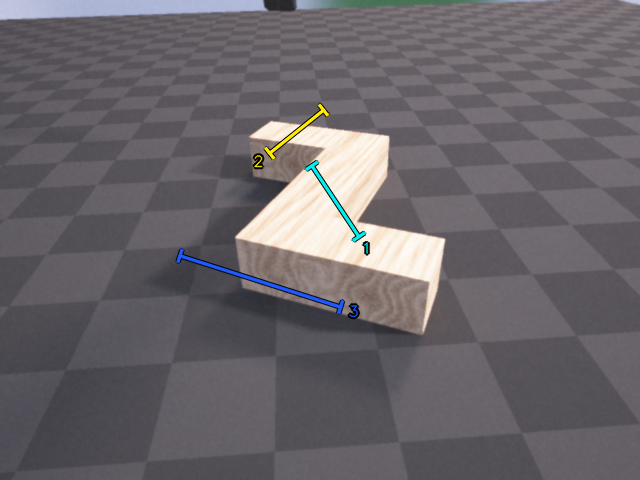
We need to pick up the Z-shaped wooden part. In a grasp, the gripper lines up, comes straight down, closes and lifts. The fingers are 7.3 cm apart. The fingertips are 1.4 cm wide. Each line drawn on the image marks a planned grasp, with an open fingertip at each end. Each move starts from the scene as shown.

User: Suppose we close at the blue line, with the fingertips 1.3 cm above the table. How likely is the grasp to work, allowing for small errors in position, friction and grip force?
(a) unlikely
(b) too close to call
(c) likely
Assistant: a

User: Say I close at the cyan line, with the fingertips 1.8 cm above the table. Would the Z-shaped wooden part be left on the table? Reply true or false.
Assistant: true
